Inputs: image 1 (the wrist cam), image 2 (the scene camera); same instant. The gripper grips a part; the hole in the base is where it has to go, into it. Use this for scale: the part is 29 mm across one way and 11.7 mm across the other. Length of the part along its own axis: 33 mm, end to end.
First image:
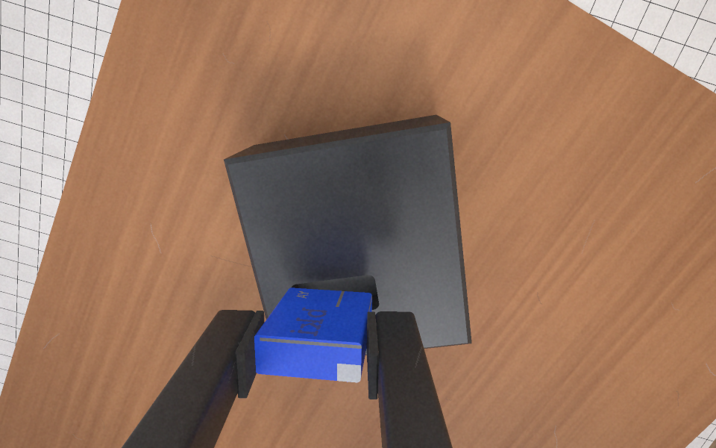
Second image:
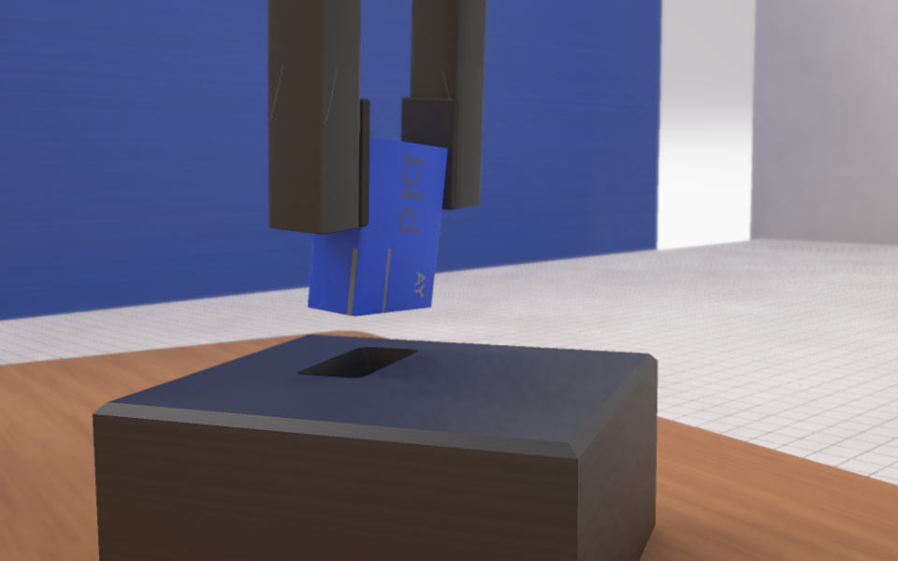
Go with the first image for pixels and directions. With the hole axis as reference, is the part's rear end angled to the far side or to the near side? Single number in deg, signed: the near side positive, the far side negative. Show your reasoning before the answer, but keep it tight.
If it were straight, the part would be seen about 30° from end-on
It's seen about 26° from end-on
Its rear end leans 30 - 26 = 4° to the near side, so its leading end points to the far side
Final answer: 4

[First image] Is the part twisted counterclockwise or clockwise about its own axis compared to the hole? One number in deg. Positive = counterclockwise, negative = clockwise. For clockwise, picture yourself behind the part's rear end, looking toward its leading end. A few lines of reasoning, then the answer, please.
Across its leading end, its midline runs from [288, 303] to [371, 309]
Matched to the hole, that would run from [289, 310] to [371, 301]
So it's rolled about 10° clockwise
Final answer: -10

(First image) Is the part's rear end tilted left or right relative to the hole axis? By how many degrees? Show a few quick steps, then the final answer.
Leading end at [329, 306]
30 mm back along its center line: [309, 351]
If it were straight, that would be at [317, 360]
The difference has a component of 8.9 px left
At about 3.65 px/mm, that's 8.9 / 3.65 = 2.4 mm
Its rear end leans asin(2.4 / 30) = 5° that way, so its leading end points right
Final answer: Left, 5°

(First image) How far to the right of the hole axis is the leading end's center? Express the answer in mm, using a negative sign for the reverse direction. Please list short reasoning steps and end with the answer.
Leading end at [329, 306], hole at [334, 297]
Gap along the axis ≈ 11.2 mm
Pushed straight in, it lands at [333, 290]
Its miss has a component of 3.0 px left
Scale that way ≈ 2.71 px/mm
Offset = 3.0 / 2.71 = 1.1 mm
Final answer: -1.1

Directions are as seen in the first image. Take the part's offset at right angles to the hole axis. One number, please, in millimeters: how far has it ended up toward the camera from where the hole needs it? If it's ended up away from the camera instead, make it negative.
+2.3 mm

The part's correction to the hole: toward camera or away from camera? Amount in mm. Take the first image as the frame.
Away from camera, 2.3 mm.
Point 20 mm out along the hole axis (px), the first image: [328, 326]
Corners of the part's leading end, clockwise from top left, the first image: [288, 287], [372, 292], [371, 324], [288, 318]
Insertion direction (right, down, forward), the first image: [0.05, -0.32, 0.95]
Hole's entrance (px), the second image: [361, 361]
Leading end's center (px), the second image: [372, 307]
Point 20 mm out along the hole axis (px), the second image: [359, 263]
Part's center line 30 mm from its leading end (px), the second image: [386, 158]
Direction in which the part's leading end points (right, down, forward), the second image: [-0.10, 0.99, 0.10]
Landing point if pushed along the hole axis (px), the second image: [373, 361]

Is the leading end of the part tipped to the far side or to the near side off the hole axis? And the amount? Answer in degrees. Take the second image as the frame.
0°
